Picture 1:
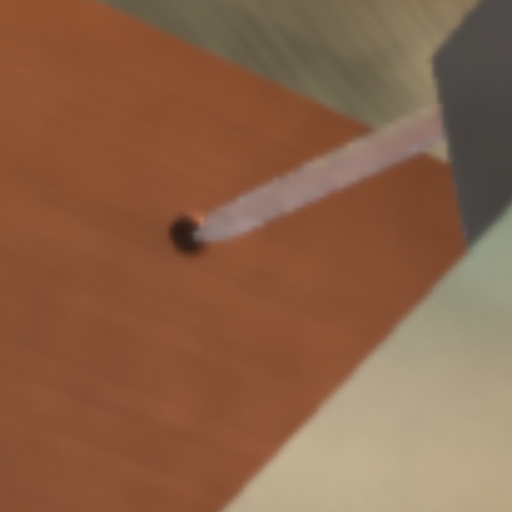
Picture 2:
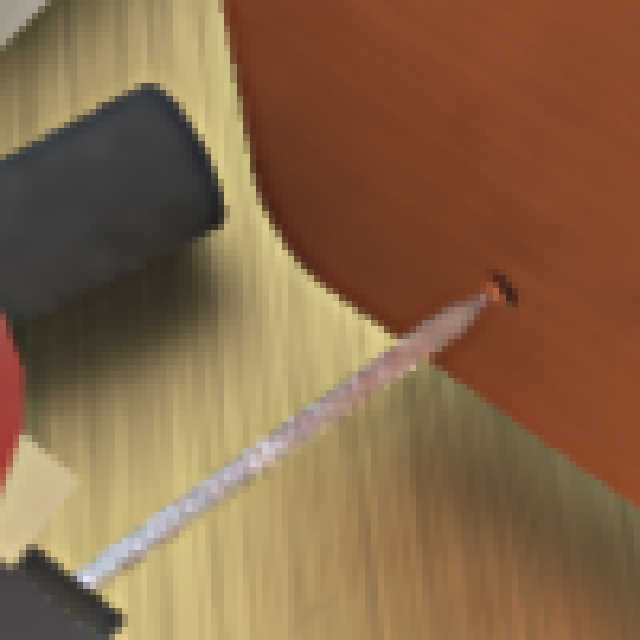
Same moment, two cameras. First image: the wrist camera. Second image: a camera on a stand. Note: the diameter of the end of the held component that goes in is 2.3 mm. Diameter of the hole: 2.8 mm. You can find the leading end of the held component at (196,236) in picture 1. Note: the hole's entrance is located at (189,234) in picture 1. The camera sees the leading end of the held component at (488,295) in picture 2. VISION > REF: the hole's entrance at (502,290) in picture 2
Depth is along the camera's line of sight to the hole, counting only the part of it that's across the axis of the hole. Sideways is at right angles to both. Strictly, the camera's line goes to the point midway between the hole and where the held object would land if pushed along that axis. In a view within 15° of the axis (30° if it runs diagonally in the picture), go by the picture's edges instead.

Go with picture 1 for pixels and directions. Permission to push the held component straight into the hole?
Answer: Yes. It's lined up and straight, so slide it straight in.
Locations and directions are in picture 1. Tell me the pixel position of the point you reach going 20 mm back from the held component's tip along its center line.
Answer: (332,171)
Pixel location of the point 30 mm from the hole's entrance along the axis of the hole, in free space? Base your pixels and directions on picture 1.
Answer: (405,131)
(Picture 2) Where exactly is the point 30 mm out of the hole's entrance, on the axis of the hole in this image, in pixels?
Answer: (201,506)
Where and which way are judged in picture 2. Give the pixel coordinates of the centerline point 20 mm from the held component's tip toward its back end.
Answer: (290,437)
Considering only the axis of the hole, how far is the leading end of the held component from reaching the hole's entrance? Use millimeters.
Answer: 1.4 mm
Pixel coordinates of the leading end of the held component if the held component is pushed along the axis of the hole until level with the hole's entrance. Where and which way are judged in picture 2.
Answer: (501,286)
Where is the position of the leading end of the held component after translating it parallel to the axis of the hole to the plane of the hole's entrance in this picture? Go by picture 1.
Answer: (188,240)
